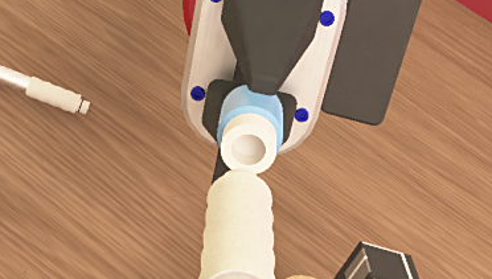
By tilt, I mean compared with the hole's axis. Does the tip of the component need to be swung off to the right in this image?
Yes.
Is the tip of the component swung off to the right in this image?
No.
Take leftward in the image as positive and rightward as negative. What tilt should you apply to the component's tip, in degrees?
-2°
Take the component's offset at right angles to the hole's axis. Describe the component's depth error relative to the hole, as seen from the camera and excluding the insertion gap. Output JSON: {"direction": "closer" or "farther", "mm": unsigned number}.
{"direction": "closer", "mm": 14}
